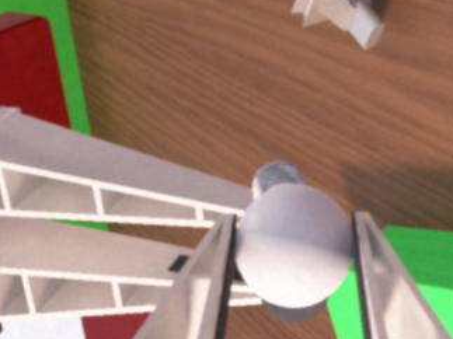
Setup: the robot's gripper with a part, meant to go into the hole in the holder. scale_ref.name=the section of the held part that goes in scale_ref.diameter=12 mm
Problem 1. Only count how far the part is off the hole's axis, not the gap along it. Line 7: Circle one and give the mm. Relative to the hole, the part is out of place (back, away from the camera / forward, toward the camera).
Forward, toward the camera, 31.8 mm

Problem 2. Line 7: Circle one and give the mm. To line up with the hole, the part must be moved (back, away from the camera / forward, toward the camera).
Back, away from the camera, 31.8 mm

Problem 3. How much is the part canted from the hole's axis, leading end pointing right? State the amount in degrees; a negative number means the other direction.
-4

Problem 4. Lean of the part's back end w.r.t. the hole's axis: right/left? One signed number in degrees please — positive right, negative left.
4
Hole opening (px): (295, 295)
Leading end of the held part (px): (277, 182)
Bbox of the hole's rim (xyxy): [268, 272, 321, 317]
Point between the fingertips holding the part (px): (294, 229)
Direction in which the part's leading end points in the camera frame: [-0.15, -0.30, 0.94]
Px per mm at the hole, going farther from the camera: 3.5

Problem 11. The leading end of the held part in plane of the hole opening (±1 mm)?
Yes
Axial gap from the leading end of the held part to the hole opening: 1.0 mm
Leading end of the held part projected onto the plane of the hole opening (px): (277, 180)
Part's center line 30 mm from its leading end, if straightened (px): (287, 257)
